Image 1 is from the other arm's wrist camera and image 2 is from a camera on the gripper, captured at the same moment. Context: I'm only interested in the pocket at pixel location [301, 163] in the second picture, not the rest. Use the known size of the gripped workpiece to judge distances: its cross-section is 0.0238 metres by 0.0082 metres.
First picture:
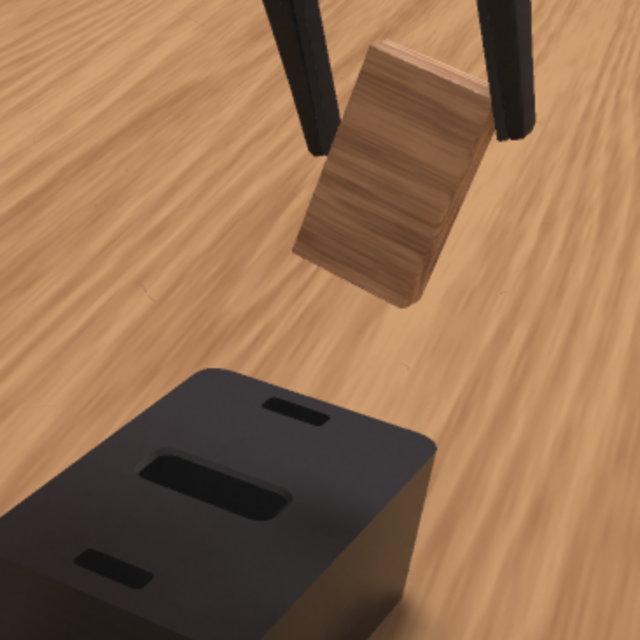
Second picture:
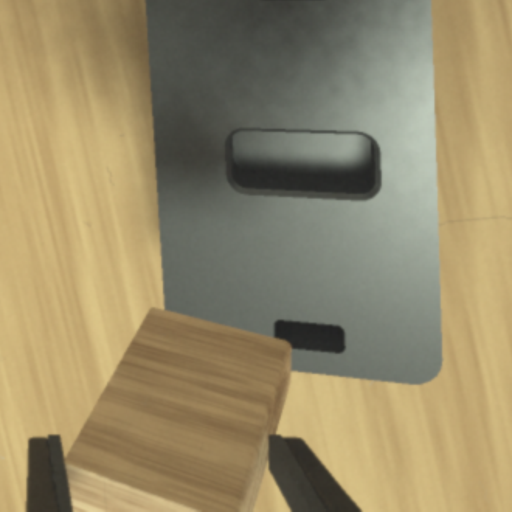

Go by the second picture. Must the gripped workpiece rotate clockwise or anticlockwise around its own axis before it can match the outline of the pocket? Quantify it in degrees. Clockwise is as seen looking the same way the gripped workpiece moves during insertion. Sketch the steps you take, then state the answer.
Across its tip, its midline runs from (149, 326) to (291, 364)
Matched to the pocket, that would run from (149, 330) to (291, 360)
So it's rolled about 4° clockwise
Answer: anticlockwise, 4 deg
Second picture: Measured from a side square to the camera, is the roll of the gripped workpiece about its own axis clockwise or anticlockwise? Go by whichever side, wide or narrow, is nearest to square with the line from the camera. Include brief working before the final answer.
Across its tip, its midline runs from (149, 326) to (291, 364)
Square to the camera, that would run from (152, 307) to (286, 384)
So it's rolled about 19° anticlockwise
Answer: anticlockwise
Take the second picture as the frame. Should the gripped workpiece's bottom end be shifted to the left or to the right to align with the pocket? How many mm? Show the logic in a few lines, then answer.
Tip at (217, 344), pocket at (301, 163)
Gap along the axis ≈ 42.2 mm
Pushed straight in, it lands at (231, 234)
Its miss has a component of 66.8 px to the left
Scale that way ≈ 5.07 px/mm
Offset = 66.8 / 5.07 = 13.2 mm
Answer: right, 13.2 mm
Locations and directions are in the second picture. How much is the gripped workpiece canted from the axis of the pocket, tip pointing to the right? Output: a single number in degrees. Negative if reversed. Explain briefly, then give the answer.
Tip at (217, 344)
30 mm back along its center line: (165, 469)
If it were straight, that would be at (202, 464)
The difference has a component of 38.8 px to the left
At about 7.5 px/mm, that's 38.8 / 7.5 = 5.2 mm
Its back end leans asin(5.2 / 30) = 10° that way, so its tip points to the right
Answer: +10
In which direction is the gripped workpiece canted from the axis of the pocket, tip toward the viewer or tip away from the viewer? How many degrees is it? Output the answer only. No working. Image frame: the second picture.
toward, 5 deg
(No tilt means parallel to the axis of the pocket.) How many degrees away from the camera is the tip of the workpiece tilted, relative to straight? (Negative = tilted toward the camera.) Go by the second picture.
-5°
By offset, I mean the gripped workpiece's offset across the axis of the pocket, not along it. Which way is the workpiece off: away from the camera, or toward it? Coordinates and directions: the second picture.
away
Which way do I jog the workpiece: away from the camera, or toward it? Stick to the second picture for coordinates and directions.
toward
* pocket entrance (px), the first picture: (212, 483)
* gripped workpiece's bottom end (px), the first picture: (355, 275)
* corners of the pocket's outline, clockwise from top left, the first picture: (133, 472), (165, 447), (293, 494), (264, 521)
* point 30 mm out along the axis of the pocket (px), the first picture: (233, 343)
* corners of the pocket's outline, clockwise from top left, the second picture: (228, 132), (374, 136), (376, 197), (231, 189)
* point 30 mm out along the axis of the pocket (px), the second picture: (304, 227)
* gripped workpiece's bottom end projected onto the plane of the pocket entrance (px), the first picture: (317, 474)
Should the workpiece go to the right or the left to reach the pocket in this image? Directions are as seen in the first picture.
The left
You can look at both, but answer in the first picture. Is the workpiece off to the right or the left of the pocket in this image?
The right
